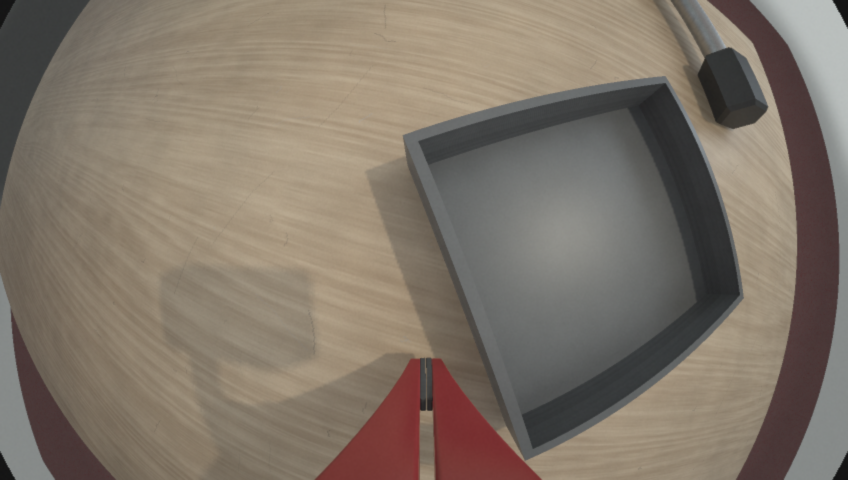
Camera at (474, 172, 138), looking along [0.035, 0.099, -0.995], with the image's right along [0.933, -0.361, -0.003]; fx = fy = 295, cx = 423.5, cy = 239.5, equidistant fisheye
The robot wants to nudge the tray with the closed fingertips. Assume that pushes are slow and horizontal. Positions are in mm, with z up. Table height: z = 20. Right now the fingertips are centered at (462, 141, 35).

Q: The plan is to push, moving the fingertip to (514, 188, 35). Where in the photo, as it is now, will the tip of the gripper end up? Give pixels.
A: (512, 191)

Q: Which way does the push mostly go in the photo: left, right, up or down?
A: up

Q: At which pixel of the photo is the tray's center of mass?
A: (609, 239)

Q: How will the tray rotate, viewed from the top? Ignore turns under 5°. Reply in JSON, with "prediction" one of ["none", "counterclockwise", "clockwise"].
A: {"prediction": "clockwise"}
